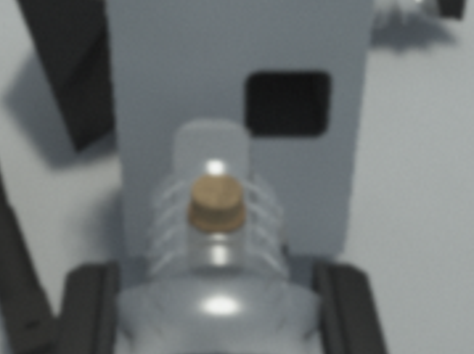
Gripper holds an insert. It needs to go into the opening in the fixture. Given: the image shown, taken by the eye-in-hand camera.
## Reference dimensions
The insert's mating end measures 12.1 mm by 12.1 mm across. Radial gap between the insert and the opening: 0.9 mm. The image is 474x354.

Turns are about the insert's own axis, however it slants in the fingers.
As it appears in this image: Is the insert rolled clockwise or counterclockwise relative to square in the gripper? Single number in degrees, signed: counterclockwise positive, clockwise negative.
0.0
